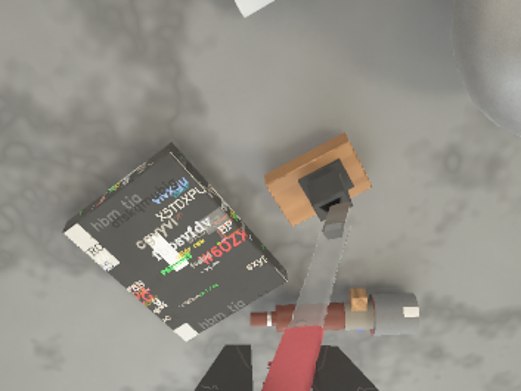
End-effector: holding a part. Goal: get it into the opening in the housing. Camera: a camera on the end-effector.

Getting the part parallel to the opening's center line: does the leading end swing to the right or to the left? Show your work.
Leading end at (342, 204)
50 mm back along its center line: (308, 315)
If it were straight, that would be at (378, 317)
The difference has a component of 65.8 px to the left
At about 4.56 px/mm, that's 65.8 / 4.56 = 14.4 mm
Its back end leans asin(14.4 / 50) = 17° that way, so its leading end points to the right
Answer: Left
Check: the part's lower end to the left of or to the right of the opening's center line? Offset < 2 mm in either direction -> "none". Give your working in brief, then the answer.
Leading end at (342, 204), opening at (332, 206)
Gap along the axis ≈ 2.9 mm
Pushed straight in, it lands at (341, 199)
Its miss has a component of 10.3 px to the right
Scale that way ≈ 3.42 px/mm
Offset = 10.3 / 3.42 = 3.0 mm
Answer: Right
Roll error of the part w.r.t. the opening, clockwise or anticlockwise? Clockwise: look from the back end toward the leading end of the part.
Clockwise
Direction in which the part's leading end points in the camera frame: [0.29, -0.57, 0.77]
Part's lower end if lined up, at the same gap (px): (333, 211)
